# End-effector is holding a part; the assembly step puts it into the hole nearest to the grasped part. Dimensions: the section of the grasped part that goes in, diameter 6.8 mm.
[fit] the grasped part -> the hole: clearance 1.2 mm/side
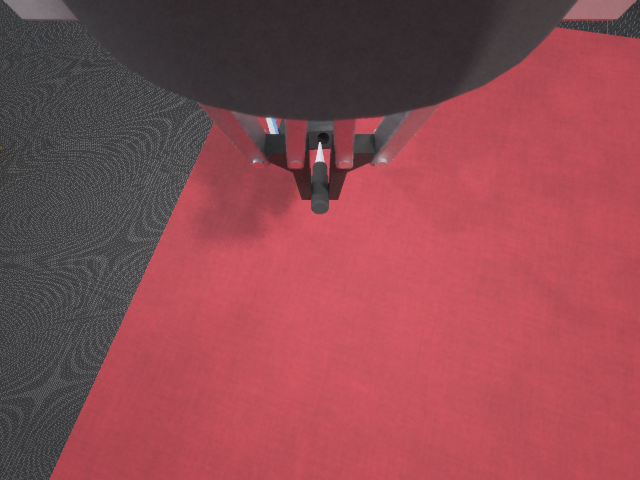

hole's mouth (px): (323, 138)
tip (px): (319, 142)
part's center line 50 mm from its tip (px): (319, 181)
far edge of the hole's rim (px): (323, 144)
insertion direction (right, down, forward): [-0.01, -0.74, 0.68]
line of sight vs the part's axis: 24 degrees
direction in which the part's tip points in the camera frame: [0.00, -0.73, 0.68]
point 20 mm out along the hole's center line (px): (323, 151)
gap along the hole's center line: 10.4 mm
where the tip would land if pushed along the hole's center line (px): (319, 136)
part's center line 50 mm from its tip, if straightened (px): (321, 181)

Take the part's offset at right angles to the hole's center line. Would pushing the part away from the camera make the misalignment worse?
No
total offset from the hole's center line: 3.0 mm
